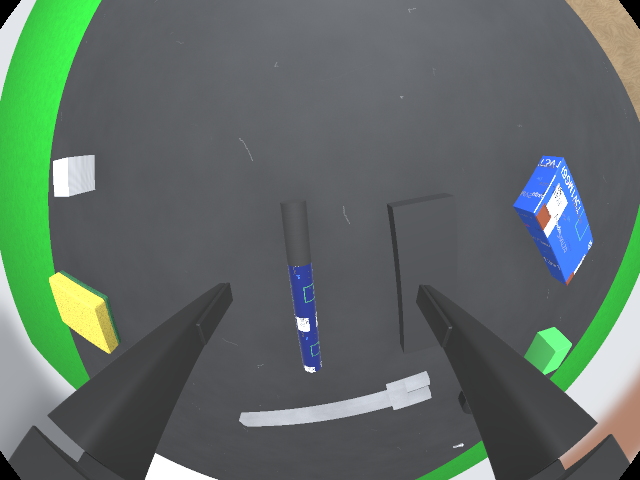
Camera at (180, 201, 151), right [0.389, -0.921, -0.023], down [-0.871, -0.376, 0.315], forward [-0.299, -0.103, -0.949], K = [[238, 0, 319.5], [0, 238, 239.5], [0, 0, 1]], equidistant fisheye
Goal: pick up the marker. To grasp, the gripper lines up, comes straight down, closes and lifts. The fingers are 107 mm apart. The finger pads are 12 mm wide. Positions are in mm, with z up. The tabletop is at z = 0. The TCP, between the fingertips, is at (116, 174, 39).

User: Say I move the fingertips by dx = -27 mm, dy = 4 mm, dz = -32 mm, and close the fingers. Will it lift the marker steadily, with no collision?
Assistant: Yes
